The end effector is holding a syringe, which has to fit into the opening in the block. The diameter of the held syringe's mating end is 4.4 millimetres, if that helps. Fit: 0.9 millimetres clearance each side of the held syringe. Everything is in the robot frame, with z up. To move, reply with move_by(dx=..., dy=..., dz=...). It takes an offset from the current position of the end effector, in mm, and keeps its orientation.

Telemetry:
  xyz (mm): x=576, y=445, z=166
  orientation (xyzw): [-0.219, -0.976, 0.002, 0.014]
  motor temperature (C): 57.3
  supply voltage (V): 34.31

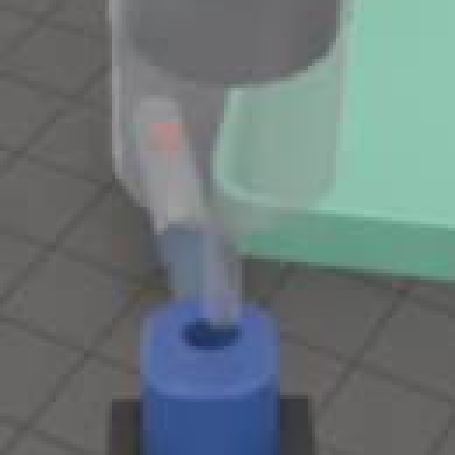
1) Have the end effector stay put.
move_by(dx=0, dy=0, dz=0)
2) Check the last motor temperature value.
57.3 C
